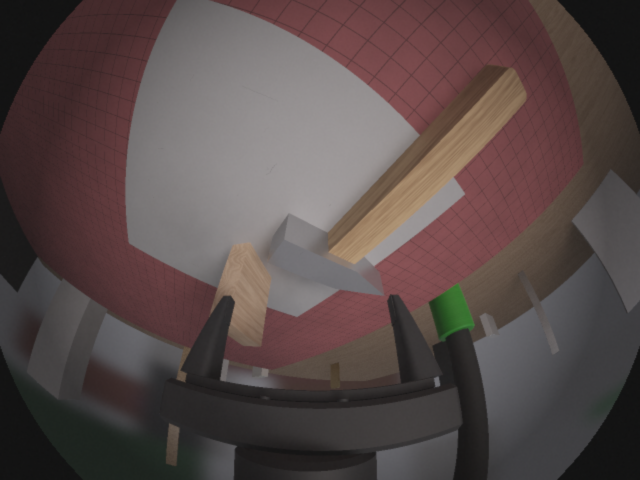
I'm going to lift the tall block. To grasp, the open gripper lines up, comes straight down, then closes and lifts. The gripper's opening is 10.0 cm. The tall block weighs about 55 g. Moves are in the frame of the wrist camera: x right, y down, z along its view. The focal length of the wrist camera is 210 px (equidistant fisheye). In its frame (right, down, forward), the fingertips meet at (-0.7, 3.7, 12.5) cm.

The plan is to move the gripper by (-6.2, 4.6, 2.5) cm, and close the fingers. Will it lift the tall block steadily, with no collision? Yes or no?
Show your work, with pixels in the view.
Open fingertips: (189, 333) and (296, 345)
Their height above the table: 8.5 cm
Way in: clear.
Between the pads: nothing. They close 0.5 cm short of it.
Answer: No
